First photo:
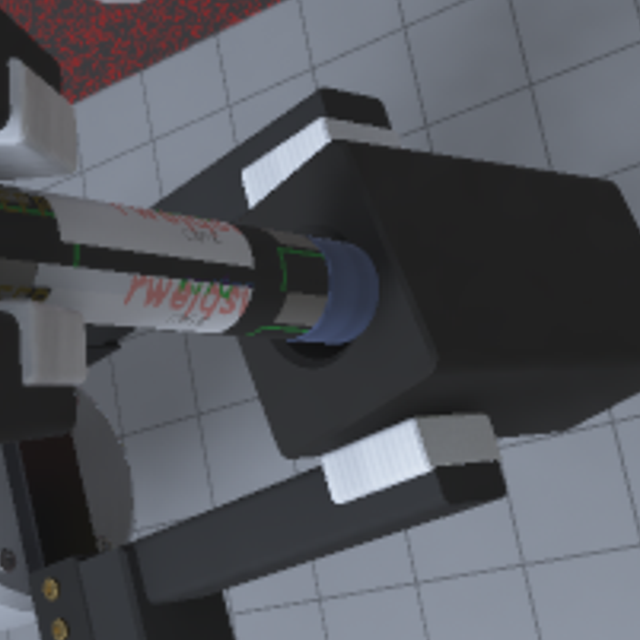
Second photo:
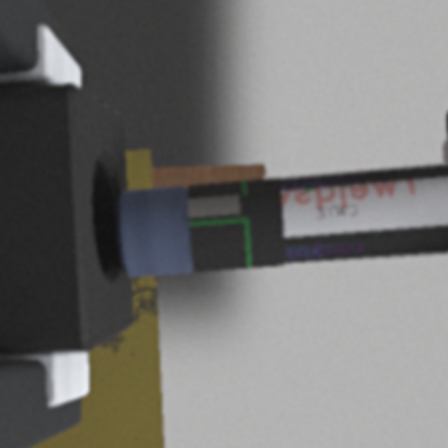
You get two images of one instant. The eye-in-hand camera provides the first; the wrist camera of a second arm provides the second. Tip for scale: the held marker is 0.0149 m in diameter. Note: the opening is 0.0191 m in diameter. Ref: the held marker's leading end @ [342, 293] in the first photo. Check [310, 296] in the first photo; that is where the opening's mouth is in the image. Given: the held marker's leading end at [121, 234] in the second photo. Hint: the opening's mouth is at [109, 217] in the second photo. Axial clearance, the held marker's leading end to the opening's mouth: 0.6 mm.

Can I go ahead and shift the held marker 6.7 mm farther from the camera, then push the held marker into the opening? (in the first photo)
Not yet. Tilt the held marker's back end 3° down in the image and 3° farther from the camera, pivoting on its leading end. Then make that move, and push it straight in.
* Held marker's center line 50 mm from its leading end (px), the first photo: [76, 260]
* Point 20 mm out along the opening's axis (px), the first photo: [213, 294]
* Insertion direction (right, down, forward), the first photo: [0.75, -0.01, 0.66]
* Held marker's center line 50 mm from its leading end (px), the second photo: [423, 210]
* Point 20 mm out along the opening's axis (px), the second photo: [231, 210]
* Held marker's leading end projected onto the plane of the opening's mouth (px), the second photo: [118, 234]
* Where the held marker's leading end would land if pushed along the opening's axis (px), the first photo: [345, 293]
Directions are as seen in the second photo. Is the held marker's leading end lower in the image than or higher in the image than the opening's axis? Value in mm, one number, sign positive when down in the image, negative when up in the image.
3.0
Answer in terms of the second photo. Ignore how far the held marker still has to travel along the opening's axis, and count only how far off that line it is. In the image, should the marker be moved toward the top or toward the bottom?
Top
